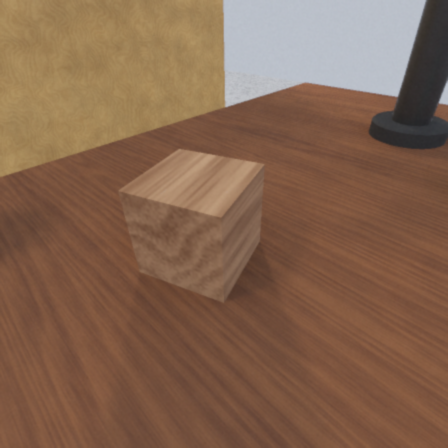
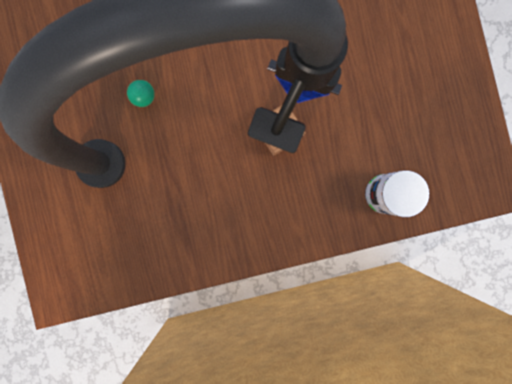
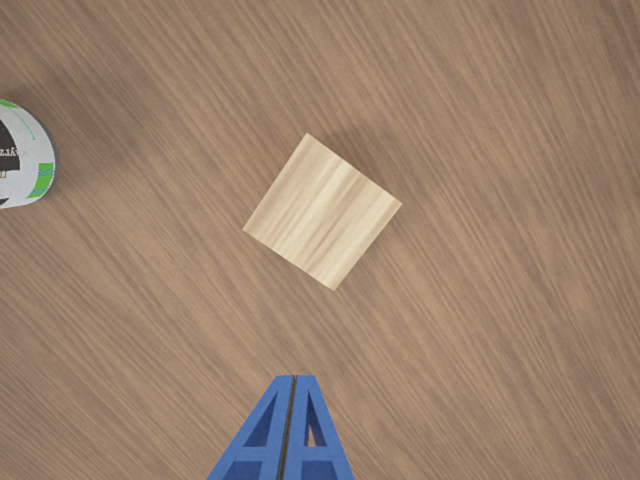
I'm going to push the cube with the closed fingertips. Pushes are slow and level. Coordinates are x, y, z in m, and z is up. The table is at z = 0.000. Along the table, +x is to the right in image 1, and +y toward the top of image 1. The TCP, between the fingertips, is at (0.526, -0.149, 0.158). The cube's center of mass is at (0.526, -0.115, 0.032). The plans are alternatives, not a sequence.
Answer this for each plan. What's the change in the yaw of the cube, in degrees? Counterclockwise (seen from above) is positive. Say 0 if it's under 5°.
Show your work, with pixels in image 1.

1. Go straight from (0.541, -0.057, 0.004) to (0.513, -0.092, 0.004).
Center of mass: (199, 219)
Path: (224, 205) to (187, 231)
Looking along the push, its line passes 0.025 m right of the center of mass.
Pushing on the right turns it counterclockwise.
Answer: 34

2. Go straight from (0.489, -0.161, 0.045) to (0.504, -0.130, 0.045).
Center of mass: (199, 219)
Path: (119, 252) to (158, 216)
Looking along the push, its line passes 0.014 m left of the center of mass.
Pushing on the left turns it clockwise.
Answer: -9

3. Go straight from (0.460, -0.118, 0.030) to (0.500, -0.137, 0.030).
Center of mass: (199, 219)
Path: (98, 225) to (155, 244)
Looking along the push, its line passes 0.031 m right of the center of mass.
Pushing on the right turns it counterclockwise.
Answer: 30

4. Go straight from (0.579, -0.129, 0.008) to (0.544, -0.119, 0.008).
Center of mass: (199, 219)
Path: (281, 259) to (228, 249)
Looking along the push, its line passes 0.002 m right of the center of mass.
That leaves almost no lever to turn it.
Answer: 0
